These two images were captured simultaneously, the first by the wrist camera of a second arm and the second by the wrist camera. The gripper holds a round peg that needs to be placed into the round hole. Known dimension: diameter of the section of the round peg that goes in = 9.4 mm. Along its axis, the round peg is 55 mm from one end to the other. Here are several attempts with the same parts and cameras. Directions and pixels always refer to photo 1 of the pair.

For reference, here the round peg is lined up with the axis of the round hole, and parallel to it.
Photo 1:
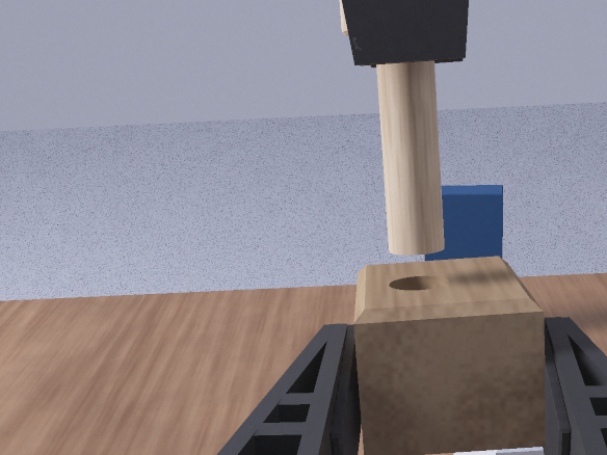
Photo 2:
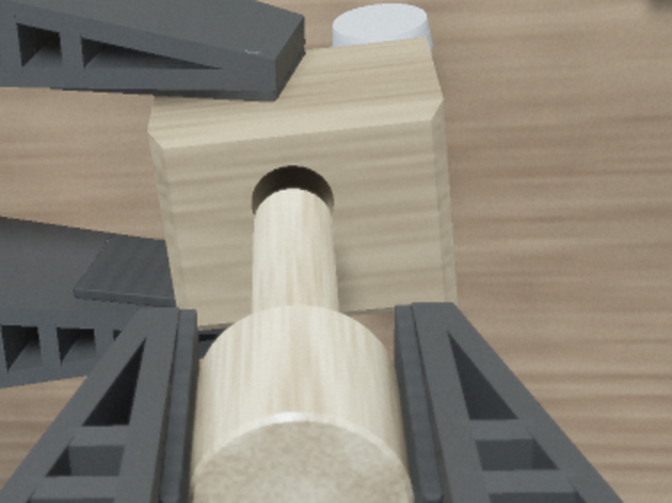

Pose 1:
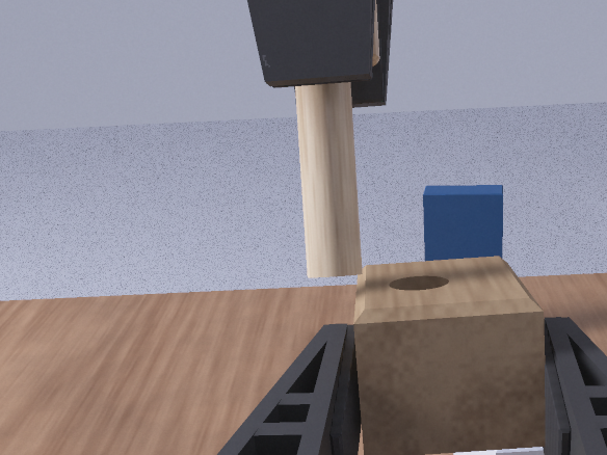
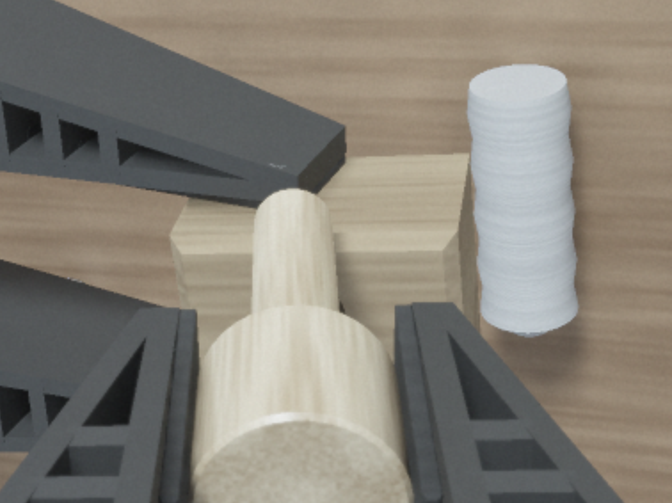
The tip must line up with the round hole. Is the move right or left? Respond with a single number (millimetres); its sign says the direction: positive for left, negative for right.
-14
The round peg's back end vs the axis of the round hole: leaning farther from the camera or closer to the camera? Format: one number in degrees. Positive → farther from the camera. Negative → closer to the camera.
10

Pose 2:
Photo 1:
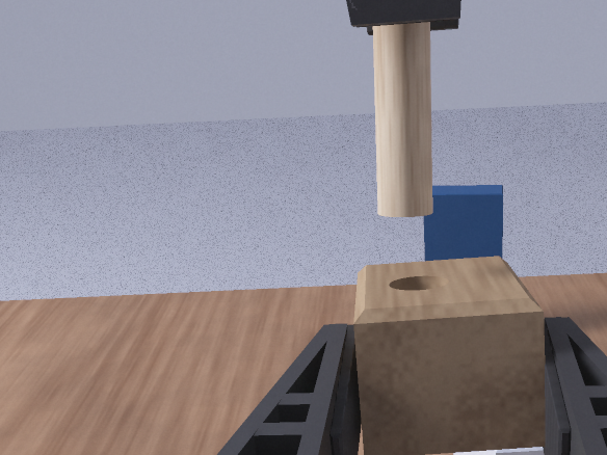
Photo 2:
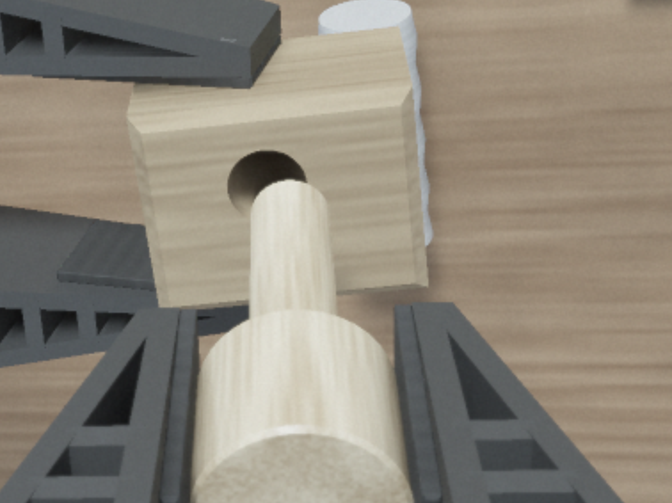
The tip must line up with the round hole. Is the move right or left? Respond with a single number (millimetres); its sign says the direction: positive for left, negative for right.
-2
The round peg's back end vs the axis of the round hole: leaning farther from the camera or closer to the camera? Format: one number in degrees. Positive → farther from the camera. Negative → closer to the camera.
0
